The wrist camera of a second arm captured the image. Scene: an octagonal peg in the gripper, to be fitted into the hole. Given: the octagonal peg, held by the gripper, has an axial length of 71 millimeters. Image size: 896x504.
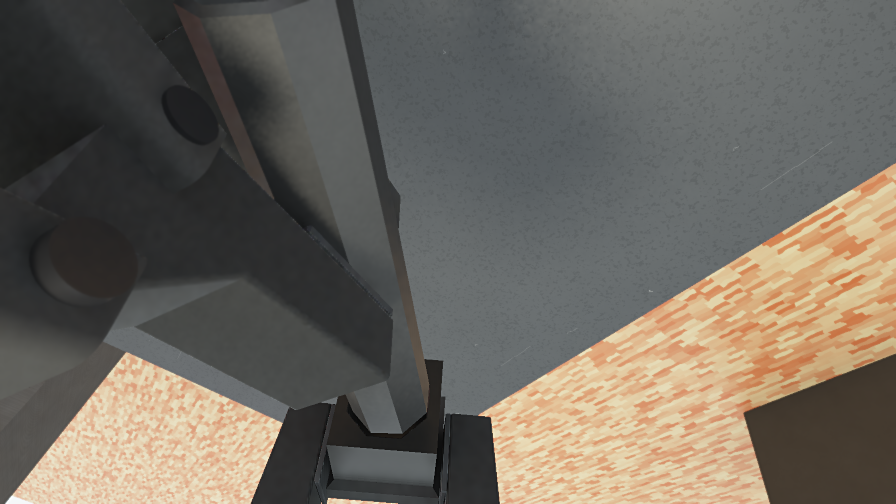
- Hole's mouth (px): (389, 399)
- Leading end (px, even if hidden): (392, 399)
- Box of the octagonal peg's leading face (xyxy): [358, 370, 425, 431]
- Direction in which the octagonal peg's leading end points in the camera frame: [0.08, 0.70, 0.71]
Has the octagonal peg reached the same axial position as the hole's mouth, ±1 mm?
No
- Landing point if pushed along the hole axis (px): (392, 419)
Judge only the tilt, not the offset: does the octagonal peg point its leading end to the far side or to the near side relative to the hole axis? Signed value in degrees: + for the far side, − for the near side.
1
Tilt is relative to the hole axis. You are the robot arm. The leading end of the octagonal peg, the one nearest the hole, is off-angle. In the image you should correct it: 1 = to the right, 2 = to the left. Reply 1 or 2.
2
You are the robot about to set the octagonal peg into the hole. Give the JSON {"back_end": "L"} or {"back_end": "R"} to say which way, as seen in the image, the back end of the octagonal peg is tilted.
{"back_end": "L"}
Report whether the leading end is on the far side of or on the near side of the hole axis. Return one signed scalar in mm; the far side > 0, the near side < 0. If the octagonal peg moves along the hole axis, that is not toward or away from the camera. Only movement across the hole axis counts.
-4.4
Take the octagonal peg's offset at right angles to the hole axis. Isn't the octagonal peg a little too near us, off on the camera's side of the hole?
Yes
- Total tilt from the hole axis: 8°
